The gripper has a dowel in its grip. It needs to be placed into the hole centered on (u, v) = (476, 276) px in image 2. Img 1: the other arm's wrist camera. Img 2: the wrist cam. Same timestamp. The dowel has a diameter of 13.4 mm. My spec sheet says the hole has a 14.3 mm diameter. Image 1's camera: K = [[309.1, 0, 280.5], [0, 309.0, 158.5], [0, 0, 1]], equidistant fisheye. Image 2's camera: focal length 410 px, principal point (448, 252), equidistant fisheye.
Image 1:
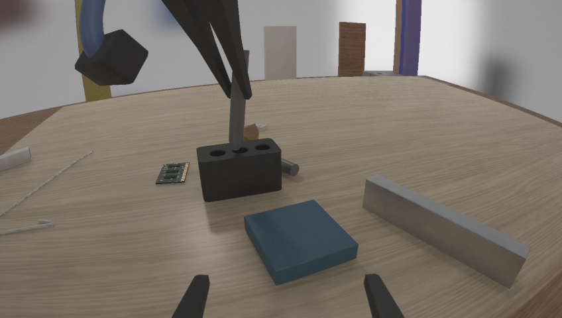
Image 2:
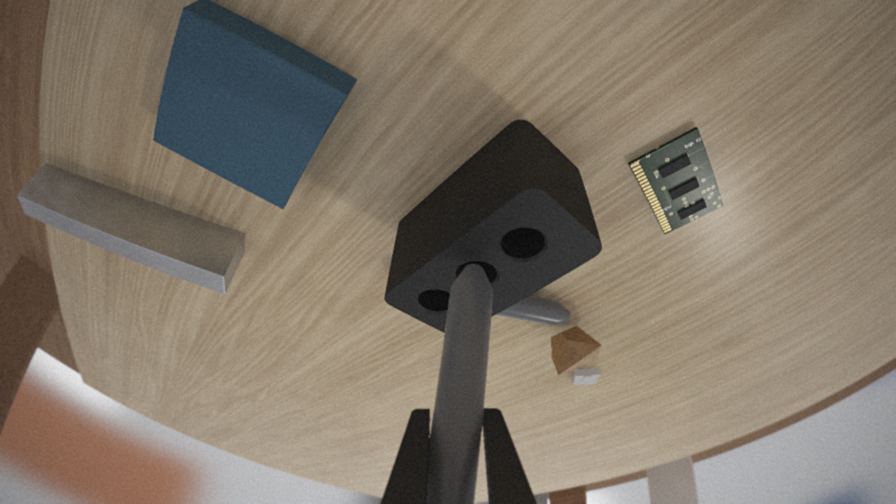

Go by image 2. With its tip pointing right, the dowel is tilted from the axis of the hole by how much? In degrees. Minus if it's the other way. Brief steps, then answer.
Tip at (474, 269)
50 mm back along its center line: (457, 421)
If it were straight, that would be at (471, 417)
The difference has a component of 13.9 px left
At about 3.85 px/mm, that's 13.9 / 3.85 = 3.6 mm
Its rear end leans asin(3.6 / 50) = 4° that way, so its tip points right
Answer: 4
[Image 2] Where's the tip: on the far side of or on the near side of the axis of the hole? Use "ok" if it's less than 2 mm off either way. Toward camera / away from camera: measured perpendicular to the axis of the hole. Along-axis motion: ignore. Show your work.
Image 2: tip at (474, 269), hole at (476, 276)
Image 1: tip at (235, 149), hole at (240, 149)
Let g be the gap along the axis, d the offset away from image 2's camera, and s the offset to the right in image 2
s ≈ -0.8 mm
In image 2 it looks -2.2 mm out along the axis: 0.77 g + 0.64 d = -2.2
In image 1 it looks -4.2 mm across the axis (right is positive): 0.6 d - 0.8 s = -4.2
Solving: g = 3.8 mm, d = -8.1 mm
Answer: Near side
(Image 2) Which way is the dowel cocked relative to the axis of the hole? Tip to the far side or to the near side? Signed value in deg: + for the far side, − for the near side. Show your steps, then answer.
If it were straight, the dowel would be seen about 49° from end-on
It's seen about 55° from end-on
Its rear end leans 55 - 49 = 6° to the far side, so its tip points to the near side
Answer: -6
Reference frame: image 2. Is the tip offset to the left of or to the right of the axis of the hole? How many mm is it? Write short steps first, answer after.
Tip at (474, 269), hole at (476, 276)
Gap along the axis ≈ 3.8 mm
Pushed straight in, it lands at (474, 260)
Its miss has a component of 2.4 px left
Scale that way ≈ 2.96 px/mm
Offset = 2.4 / 2.96 = 0.8 mm
Answer: 0.8 mm left
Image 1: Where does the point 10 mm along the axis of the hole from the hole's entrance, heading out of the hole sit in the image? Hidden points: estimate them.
(239, 139)
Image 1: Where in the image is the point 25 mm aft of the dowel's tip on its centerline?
(236, 122)
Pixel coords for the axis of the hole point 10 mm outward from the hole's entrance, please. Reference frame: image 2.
(476, 299)
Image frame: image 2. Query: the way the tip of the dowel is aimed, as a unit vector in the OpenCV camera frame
[0.12, -0.79, 0.61]
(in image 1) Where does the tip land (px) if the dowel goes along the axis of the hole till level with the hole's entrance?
(235, 153)
